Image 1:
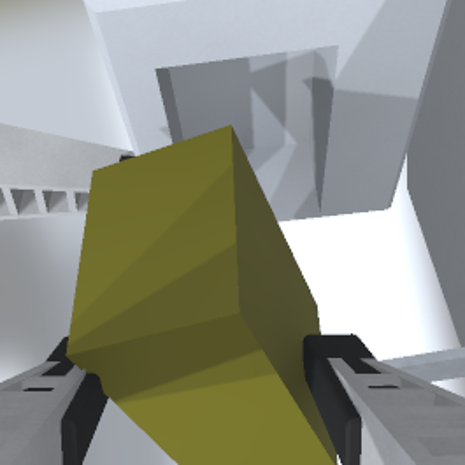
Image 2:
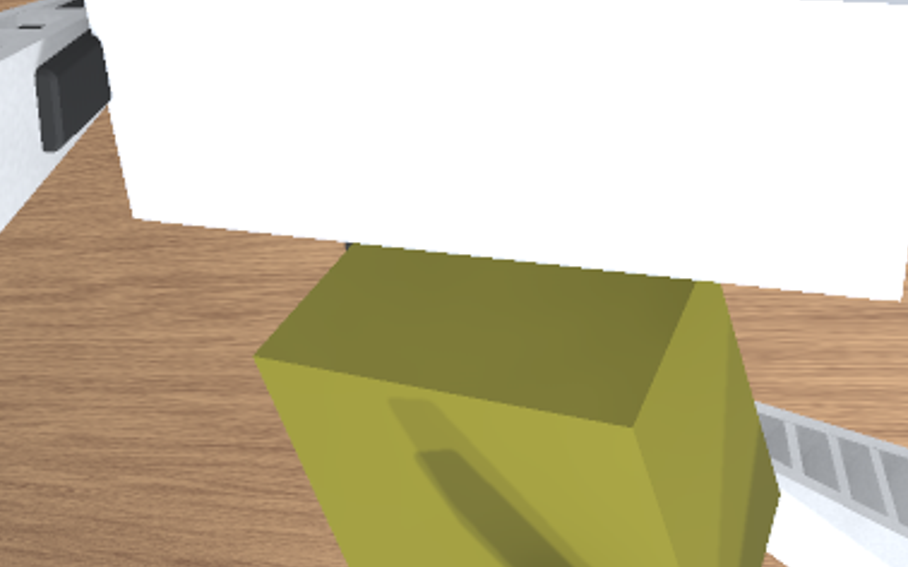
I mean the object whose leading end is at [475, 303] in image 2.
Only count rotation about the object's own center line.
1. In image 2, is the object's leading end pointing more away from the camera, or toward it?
toward
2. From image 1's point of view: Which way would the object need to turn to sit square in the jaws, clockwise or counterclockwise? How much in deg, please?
22° clockwise
